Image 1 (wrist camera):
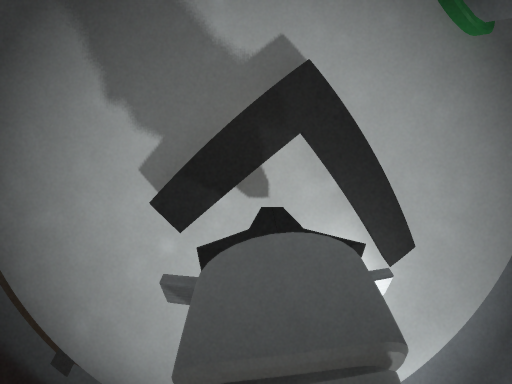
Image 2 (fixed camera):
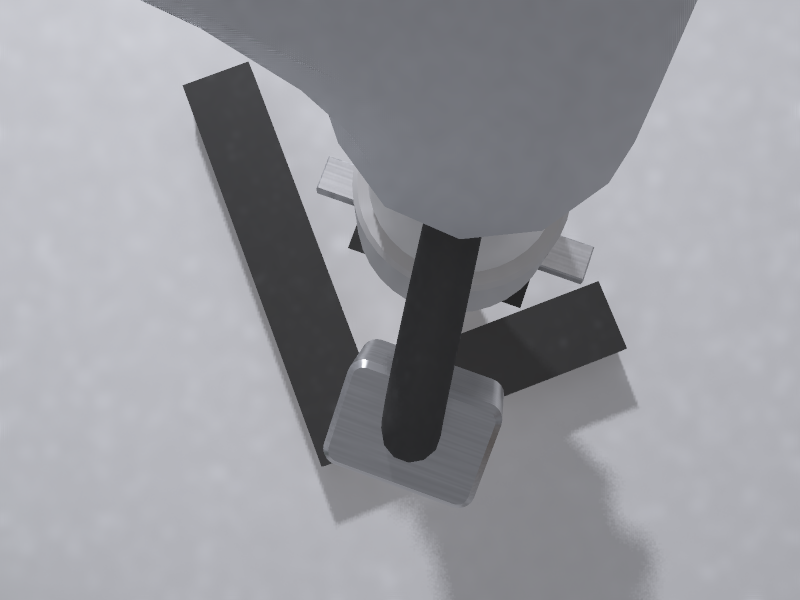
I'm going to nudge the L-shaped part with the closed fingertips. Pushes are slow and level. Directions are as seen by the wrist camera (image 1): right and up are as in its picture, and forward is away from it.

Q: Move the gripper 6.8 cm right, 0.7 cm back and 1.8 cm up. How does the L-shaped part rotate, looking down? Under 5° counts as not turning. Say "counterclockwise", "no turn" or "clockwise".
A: counterclockwise
